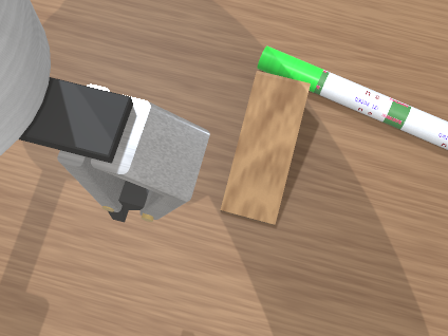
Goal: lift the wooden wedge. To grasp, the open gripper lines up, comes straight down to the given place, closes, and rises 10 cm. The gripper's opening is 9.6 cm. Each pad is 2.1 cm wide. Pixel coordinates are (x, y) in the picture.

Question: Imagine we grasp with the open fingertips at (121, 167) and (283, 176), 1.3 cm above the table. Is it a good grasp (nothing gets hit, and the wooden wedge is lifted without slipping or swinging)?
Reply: No
